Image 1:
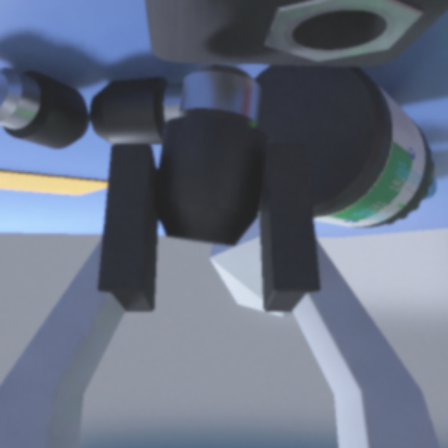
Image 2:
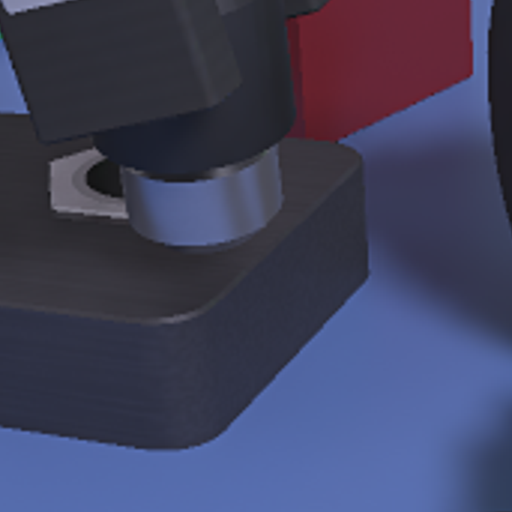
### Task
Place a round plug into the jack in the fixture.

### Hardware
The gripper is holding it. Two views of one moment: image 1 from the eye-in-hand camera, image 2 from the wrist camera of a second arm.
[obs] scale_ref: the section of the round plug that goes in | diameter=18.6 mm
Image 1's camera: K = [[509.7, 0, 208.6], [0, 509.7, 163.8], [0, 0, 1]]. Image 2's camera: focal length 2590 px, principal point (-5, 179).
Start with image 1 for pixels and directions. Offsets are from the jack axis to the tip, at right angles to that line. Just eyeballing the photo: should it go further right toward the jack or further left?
It should go further right.
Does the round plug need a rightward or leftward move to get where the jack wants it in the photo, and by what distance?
Rightward, 25.3 mm
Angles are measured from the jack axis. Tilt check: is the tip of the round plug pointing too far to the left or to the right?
right
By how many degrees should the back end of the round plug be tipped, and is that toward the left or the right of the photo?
8°, toward the right.
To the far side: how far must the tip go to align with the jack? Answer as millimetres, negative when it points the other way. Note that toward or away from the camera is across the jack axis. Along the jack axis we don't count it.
-12.6
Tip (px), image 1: (224, 75)
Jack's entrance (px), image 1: (338, 31)
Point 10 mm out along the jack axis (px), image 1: (340, 77)
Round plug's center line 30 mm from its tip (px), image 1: (206, 199)
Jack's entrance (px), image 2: (158, 172)
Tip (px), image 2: (207, 225)
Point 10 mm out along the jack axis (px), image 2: (152, 100)
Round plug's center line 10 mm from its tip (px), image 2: (197, 152)
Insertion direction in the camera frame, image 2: [0.10, 0.93, 0.36]
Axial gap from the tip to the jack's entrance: 3.5 mm
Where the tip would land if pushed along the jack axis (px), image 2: (209, 252)
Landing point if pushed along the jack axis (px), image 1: (224, 61)
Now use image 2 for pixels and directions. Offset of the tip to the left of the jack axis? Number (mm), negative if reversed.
-5.5
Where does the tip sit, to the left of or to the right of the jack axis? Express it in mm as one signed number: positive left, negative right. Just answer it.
-5.5
